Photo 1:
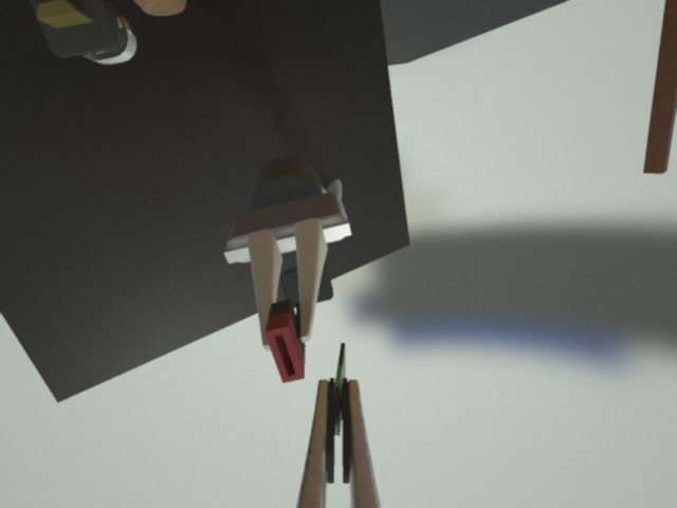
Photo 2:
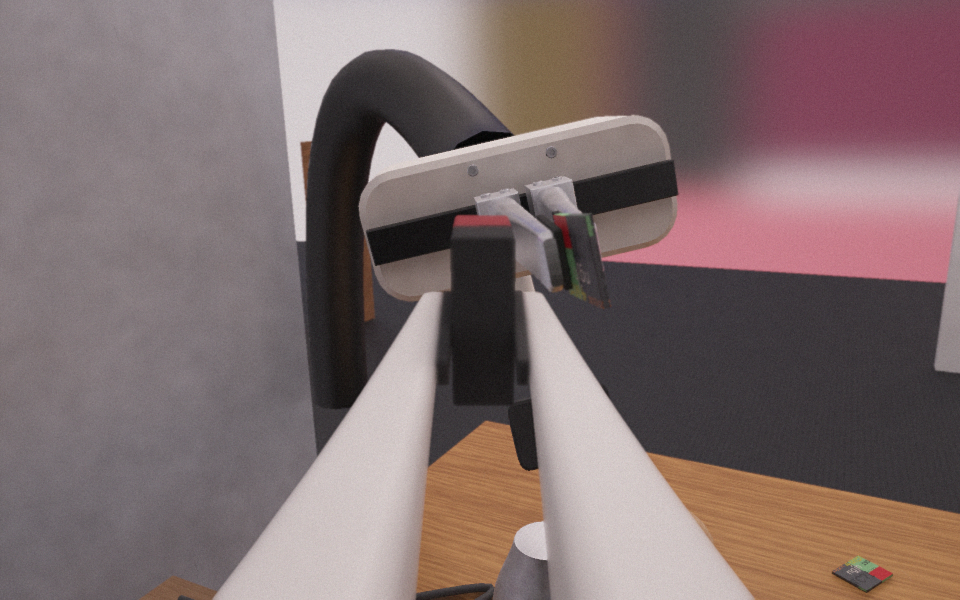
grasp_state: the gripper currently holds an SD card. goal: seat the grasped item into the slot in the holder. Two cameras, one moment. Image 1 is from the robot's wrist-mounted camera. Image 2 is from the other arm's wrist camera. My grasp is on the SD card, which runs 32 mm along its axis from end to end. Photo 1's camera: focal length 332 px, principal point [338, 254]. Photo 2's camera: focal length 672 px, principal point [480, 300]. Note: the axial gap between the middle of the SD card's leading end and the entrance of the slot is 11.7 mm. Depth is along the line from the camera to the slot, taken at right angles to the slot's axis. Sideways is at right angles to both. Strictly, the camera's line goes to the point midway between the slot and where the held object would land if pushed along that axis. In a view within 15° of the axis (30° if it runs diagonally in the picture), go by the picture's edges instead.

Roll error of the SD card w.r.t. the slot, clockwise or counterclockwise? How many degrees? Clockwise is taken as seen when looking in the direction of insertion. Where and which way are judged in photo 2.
Clockwise, 12°
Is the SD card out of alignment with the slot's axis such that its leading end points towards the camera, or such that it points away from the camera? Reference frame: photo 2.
Towards
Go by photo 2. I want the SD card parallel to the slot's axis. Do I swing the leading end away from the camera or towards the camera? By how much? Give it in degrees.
Away, 5°
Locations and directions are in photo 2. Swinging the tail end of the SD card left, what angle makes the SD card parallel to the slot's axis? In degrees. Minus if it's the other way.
-10
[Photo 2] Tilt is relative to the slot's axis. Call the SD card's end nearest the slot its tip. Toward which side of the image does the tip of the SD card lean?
Right
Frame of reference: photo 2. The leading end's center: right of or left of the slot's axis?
Right
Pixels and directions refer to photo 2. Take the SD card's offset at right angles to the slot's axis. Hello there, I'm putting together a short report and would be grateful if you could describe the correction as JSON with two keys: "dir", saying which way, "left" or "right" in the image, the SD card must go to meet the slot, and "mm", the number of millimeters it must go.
{"dir": "left", "mm": 28}
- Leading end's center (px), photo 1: [343, 364]
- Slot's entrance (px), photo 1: [285, 356]
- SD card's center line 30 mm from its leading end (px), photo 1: [337, 407]
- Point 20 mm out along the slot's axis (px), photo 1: [281, 384]
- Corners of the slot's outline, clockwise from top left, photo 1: [274, 336], [282, 334], [295, 374], [288, 376]
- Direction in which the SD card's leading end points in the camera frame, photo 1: [0.09, -0.26, 0.96]
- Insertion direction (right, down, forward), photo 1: [-0.07, -0.37, 0.93]
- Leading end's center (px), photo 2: [597, 261]
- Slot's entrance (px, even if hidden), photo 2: [481, 288]
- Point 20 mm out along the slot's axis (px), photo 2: [481, 268]
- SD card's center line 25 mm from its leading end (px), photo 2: [571, 255]
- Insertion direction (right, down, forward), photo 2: [0.01, 0.27, -0.96]
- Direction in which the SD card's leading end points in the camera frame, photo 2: [0.14, 0.13, -0.98]
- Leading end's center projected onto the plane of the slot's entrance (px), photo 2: [606, 272]
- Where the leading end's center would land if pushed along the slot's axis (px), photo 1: [341, 349]
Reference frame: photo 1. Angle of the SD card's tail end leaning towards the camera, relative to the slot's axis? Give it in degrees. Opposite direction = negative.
6
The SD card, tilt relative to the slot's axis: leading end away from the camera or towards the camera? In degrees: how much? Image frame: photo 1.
Away, 6°
